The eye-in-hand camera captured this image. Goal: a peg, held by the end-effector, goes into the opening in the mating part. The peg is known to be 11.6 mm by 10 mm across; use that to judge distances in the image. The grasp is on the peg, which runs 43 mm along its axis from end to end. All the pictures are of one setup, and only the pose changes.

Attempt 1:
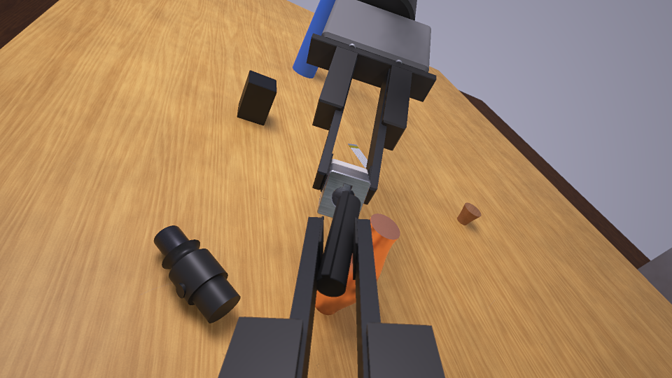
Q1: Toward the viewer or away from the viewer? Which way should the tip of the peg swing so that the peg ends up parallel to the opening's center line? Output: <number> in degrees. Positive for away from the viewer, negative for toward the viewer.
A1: +18
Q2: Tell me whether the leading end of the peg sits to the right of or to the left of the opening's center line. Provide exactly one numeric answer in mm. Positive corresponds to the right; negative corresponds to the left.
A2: +2.5
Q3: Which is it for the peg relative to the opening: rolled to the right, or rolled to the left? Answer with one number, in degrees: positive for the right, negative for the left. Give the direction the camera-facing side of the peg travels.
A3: -30
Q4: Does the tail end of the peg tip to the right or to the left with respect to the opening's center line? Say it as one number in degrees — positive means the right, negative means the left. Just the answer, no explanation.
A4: -9
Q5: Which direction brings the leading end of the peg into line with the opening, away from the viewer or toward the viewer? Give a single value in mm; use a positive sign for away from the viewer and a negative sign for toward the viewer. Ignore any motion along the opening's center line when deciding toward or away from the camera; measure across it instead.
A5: +7.4

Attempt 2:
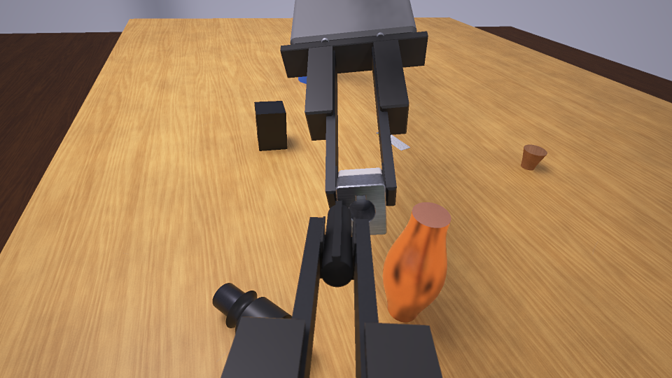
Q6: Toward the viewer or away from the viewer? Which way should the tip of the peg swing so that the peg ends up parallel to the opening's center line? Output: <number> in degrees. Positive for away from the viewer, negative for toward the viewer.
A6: 0
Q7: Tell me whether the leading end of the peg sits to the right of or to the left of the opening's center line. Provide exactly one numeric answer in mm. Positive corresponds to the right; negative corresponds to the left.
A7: -9.6
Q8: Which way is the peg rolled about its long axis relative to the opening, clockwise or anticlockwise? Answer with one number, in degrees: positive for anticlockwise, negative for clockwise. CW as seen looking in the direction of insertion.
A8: -3
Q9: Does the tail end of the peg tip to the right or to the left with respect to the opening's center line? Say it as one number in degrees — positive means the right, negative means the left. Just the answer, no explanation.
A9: +2
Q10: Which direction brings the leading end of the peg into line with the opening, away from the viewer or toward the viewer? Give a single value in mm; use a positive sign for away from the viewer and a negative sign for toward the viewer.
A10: -0.7

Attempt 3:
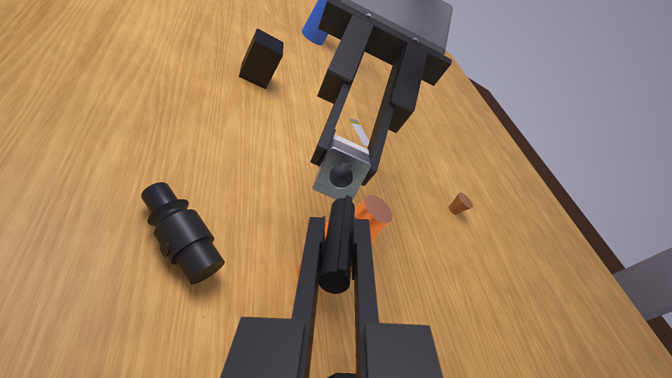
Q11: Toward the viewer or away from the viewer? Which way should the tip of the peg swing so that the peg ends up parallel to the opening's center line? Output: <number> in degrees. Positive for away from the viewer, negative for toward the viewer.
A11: +7
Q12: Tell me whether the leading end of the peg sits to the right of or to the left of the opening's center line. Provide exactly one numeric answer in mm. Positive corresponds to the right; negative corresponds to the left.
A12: +1.8
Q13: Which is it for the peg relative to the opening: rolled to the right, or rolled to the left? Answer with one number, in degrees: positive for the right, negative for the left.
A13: -1
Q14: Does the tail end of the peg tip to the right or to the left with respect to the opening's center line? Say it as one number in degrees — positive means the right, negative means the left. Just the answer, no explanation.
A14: -2
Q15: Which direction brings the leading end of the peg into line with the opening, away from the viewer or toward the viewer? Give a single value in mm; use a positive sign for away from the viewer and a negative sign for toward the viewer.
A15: -4.6

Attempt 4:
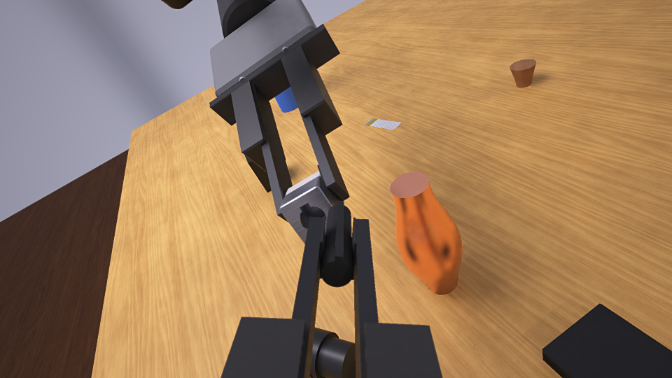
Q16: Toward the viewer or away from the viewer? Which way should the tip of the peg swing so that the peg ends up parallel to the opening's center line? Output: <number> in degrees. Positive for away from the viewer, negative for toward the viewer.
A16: 0
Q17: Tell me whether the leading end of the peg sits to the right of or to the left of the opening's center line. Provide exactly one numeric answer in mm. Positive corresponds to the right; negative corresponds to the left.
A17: +11.2
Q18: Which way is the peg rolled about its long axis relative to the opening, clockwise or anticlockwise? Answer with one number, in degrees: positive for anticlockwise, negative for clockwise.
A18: -38
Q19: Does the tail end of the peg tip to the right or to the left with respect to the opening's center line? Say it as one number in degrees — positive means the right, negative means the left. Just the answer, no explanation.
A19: 0
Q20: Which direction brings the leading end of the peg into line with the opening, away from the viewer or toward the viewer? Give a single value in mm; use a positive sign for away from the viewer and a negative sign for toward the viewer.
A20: +5.2

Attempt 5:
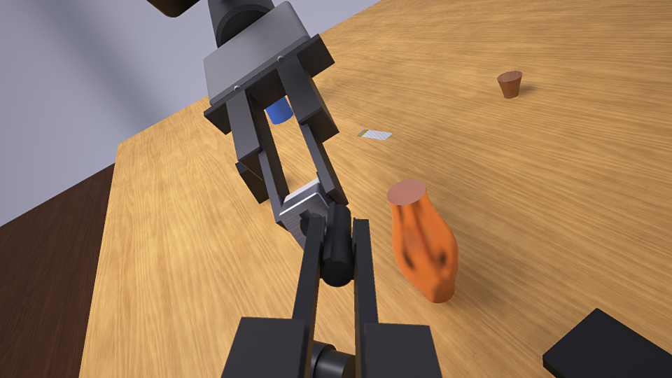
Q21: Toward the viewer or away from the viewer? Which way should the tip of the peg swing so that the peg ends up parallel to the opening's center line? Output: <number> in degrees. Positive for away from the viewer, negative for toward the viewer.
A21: +2
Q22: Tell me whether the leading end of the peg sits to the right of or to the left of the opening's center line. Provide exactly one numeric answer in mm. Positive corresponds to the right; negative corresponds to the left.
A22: +11.2
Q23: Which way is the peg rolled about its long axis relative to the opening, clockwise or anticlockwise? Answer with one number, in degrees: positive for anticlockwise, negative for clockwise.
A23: -3
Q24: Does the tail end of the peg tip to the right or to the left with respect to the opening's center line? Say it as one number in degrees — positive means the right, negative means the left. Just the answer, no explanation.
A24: -2
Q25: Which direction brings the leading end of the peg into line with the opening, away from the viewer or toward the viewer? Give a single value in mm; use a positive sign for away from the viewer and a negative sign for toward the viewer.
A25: +6.2

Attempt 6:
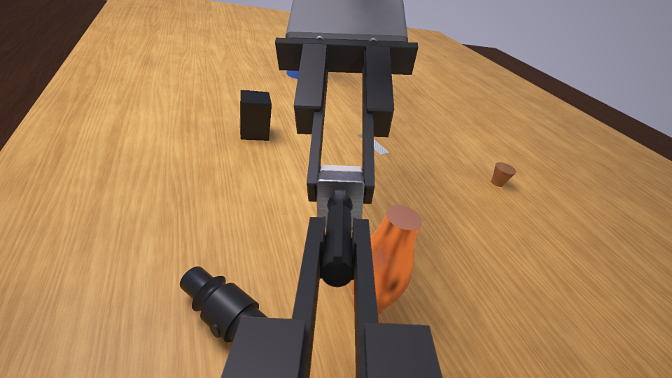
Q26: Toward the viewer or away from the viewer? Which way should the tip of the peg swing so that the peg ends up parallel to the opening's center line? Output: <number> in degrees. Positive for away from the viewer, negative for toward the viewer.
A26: 0
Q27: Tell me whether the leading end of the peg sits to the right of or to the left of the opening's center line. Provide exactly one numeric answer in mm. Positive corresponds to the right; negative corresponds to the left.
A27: 0.0
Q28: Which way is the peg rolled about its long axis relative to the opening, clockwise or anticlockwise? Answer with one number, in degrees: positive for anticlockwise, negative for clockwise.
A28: 0
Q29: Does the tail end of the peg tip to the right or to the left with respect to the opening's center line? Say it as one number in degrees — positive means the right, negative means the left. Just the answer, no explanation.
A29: 0
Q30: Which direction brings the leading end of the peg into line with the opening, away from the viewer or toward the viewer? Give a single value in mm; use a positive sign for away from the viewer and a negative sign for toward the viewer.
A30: 0.0

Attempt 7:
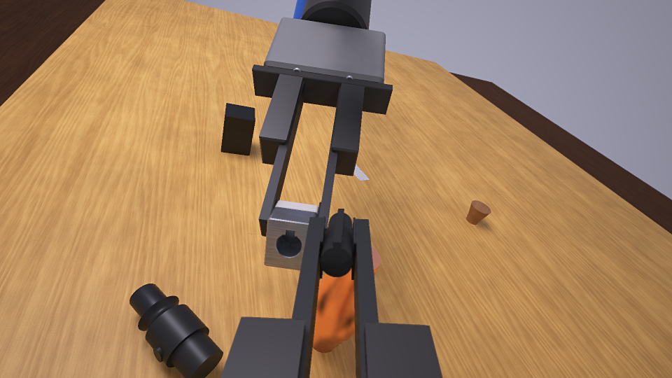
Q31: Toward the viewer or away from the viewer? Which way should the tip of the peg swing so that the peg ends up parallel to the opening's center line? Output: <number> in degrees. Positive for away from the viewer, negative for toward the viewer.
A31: -8
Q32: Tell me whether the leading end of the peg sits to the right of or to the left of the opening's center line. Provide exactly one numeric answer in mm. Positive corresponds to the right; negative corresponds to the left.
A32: +20.2
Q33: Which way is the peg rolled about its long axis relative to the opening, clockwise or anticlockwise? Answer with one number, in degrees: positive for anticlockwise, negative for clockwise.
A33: +6
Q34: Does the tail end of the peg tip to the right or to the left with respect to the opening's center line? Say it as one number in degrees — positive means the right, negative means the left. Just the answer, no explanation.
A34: -2
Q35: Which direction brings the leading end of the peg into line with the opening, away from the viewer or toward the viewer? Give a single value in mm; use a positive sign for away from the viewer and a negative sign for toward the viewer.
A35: +16.4

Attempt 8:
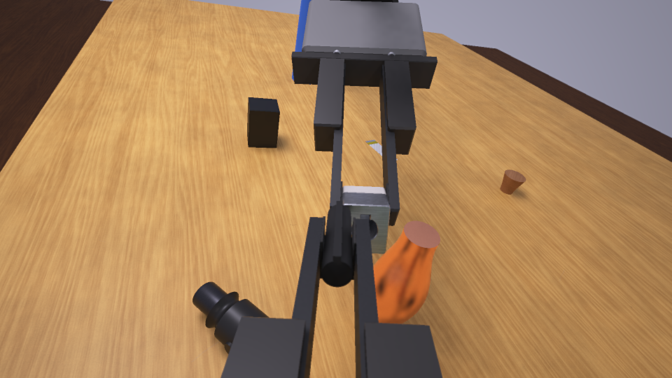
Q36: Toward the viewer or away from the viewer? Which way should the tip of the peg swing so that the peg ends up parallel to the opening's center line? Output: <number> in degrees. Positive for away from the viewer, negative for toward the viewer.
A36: 0
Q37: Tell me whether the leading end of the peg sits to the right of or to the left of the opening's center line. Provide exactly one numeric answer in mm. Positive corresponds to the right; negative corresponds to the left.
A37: -10.6
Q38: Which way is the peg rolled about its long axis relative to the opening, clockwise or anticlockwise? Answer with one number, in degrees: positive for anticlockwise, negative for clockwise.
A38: +1
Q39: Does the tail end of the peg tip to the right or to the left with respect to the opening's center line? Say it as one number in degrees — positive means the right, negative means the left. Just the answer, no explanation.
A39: 0
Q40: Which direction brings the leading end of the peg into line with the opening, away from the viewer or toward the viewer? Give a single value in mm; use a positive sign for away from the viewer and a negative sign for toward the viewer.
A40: +9.0
